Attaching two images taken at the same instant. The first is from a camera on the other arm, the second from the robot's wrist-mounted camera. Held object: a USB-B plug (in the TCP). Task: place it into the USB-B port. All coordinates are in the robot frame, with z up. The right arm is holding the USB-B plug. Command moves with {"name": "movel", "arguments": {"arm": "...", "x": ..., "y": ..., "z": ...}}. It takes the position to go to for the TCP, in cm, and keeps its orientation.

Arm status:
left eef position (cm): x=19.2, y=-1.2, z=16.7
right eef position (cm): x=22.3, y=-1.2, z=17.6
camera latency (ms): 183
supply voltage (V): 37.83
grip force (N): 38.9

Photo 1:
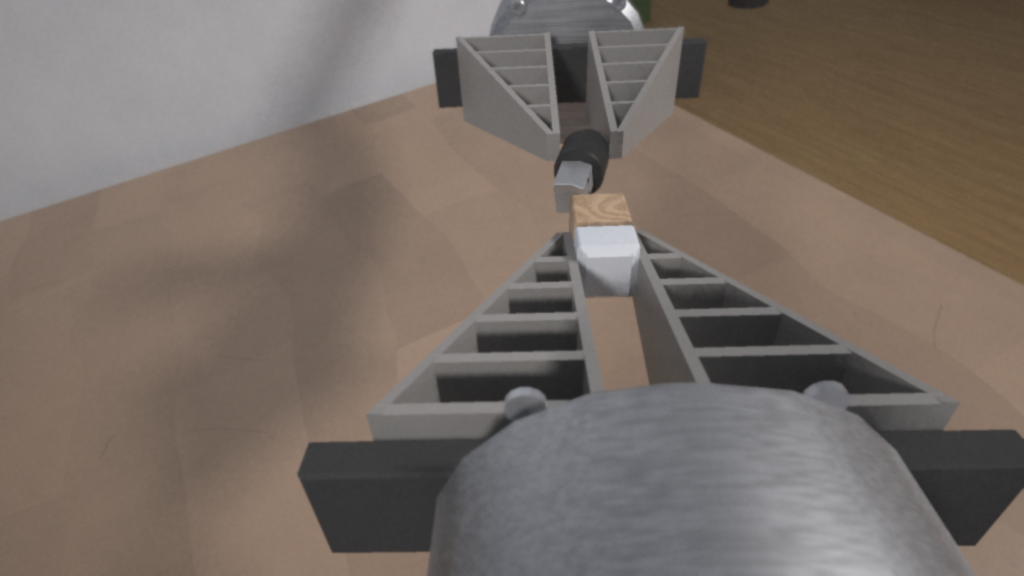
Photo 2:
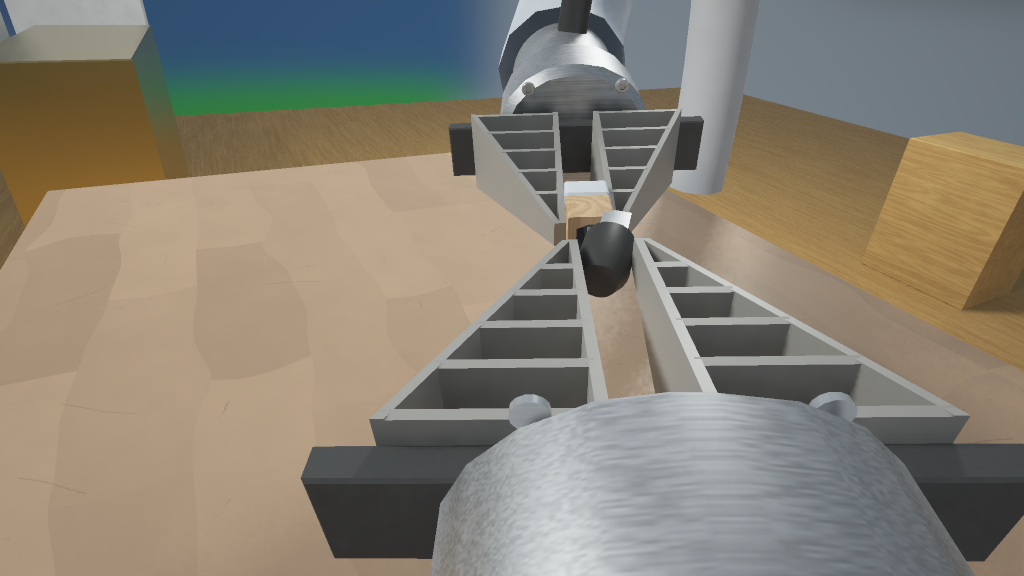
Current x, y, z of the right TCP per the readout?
x=22.3, y=-1.2, z=17.6

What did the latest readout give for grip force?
38.9 N
